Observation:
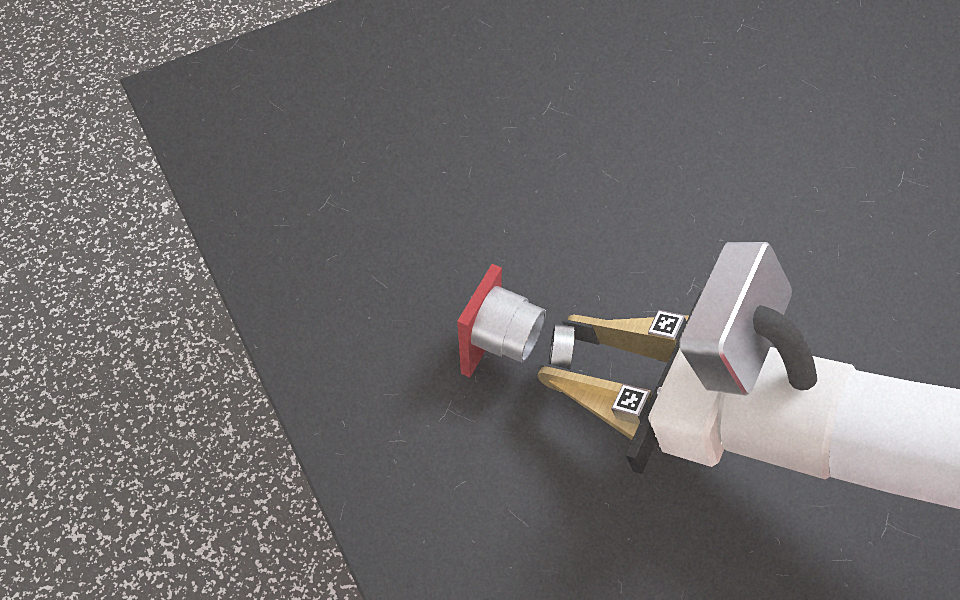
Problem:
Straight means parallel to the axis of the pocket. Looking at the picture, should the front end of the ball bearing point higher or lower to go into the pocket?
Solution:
higher
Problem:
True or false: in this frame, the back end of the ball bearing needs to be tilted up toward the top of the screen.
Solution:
False
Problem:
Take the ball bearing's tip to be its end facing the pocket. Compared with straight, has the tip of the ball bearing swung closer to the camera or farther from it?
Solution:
closer
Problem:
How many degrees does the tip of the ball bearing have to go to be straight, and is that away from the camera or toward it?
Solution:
12°, away from the camera
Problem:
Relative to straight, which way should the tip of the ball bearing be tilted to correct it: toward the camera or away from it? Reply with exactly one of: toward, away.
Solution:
away
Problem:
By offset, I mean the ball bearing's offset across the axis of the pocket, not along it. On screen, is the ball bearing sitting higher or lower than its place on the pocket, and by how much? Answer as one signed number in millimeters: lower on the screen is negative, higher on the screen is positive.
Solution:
-3 mm
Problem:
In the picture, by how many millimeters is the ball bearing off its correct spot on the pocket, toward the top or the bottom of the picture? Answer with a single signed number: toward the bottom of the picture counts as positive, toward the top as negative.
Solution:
+3 mm
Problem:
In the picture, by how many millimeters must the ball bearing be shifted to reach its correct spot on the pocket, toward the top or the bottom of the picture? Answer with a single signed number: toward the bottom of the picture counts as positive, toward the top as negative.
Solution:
-3 mm
